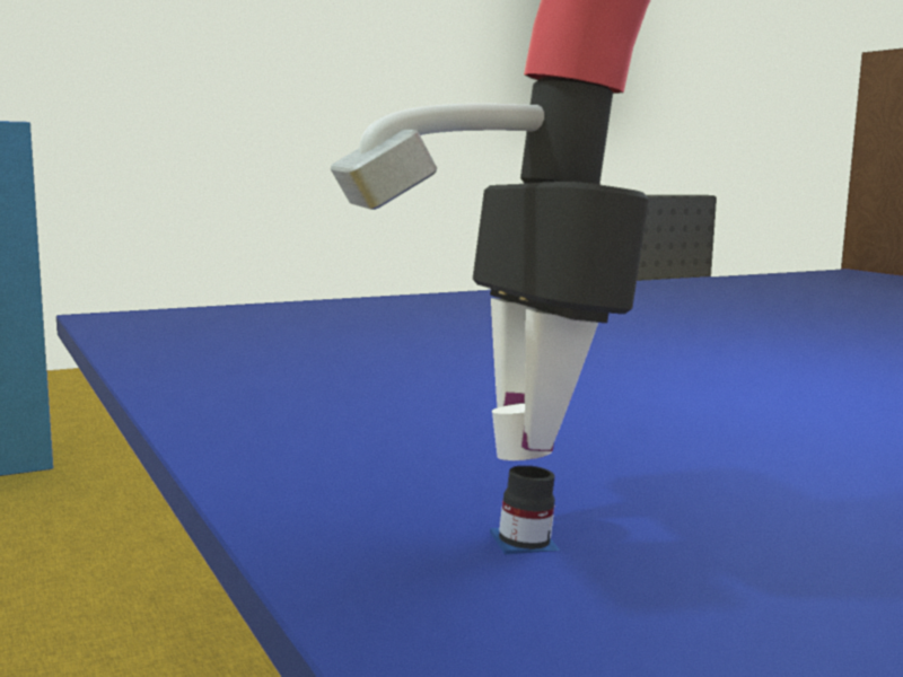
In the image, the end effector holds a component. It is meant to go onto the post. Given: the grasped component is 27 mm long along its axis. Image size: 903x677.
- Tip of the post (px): [532, 472]
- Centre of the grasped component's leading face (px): [524, 454]
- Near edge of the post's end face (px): [531, 479]
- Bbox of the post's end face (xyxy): [510, 465, 554, 479]
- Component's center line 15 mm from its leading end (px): [521, 428]
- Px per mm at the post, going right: 1.8
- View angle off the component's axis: 78°
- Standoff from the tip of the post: 7.2 mm
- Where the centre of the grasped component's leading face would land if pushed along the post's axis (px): [523, 466]
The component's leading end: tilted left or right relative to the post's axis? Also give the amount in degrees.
13° right
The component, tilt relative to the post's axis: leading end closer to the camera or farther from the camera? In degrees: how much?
4° closer
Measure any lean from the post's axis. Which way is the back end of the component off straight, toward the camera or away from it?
Away from the camera, by 4°.
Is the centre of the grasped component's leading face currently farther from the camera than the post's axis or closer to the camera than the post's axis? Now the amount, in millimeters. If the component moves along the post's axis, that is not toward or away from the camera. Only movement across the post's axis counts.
9.3 mm farther
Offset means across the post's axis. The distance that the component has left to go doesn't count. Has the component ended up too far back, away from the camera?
Yes
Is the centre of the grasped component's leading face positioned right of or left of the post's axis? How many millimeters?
5.3 mm left
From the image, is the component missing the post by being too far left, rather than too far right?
Yes
